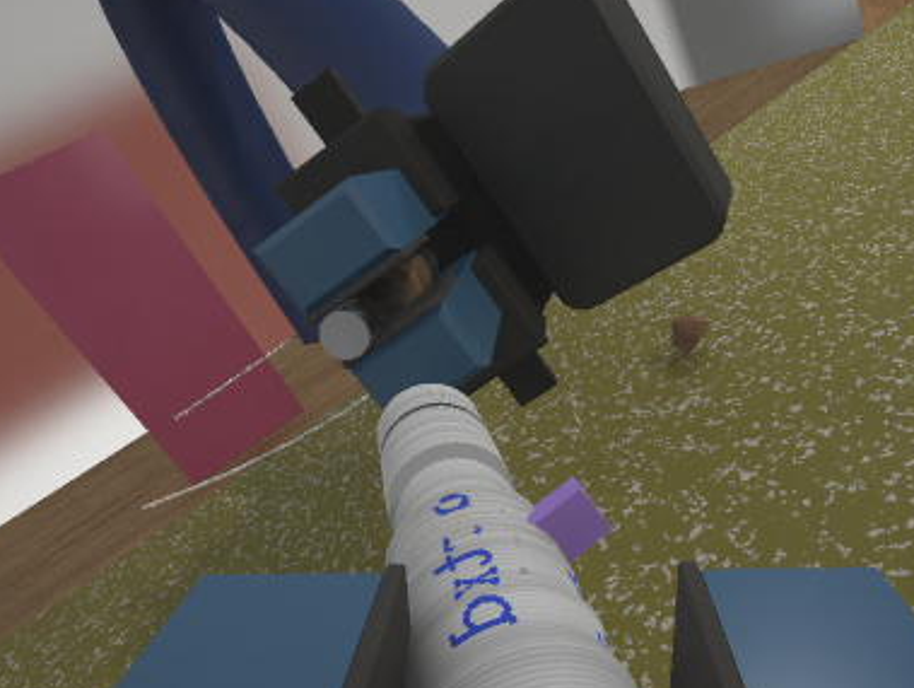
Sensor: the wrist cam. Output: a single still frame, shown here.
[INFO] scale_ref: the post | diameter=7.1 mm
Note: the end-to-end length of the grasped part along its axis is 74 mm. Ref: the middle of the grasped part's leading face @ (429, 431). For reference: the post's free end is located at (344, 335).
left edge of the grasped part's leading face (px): (377, 437)
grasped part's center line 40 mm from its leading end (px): (481, 594)
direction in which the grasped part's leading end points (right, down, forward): [-0.27, -0.30, 0.91]
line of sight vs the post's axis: 21.3 deg
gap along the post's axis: 5.4 mm
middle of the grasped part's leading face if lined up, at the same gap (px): (333, 346)
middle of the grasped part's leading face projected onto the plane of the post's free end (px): (435, 417)
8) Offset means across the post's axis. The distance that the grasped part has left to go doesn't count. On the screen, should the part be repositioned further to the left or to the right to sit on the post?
It should be repositioned further to the left.
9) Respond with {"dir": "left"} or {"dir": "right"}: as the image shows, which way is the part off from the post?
{"dir": "right"}
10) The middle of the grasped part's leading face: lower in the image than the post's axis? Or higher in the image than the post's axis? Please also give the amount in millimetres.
lower, 12.5 mm
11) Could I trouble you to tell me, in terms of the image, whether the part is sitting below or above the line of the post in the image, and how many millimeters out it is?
Below, 12.5 mm
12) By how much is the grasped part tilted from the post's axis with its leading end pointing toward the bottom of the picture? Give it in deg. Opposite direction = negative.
+0.9
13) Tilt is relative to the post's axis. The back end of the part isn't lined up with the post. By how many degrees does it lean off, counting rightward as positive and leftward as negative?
+14.9°
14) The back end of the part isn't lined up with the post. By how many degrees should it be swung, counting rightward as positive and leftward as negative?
-14.9°
